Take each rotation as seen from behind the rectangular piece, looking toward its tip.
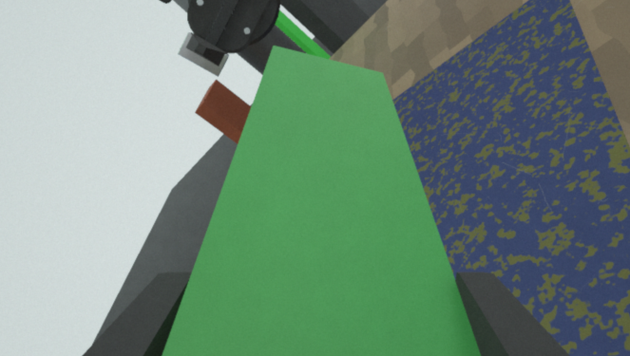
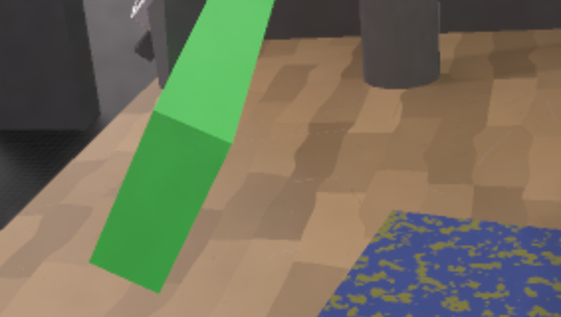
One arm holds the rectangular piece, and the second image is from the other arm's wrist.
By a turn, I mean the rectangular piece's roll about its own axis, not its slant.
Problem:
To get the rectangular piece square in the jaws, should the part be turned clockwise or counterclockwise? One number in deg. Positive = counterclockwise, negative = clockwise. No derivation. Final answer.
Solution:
14
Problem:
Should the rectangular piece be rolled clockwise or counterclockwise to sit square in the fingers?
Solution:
counterclockwise
